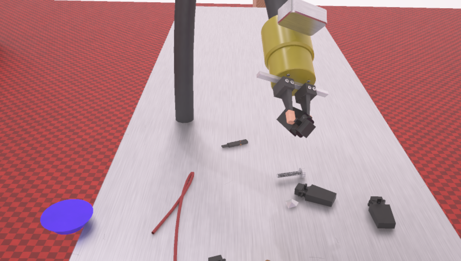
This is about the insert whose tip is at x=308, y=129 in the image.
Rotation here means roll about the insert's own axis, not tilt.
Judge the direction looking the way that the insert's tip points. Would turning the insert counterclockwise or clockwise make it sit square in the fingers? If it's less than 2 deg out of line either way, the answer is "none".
clockwise

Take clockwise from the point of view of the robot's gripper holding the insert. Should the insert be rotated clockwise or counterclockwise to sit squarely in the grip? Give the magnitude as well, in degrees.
clockwise, 24 deg
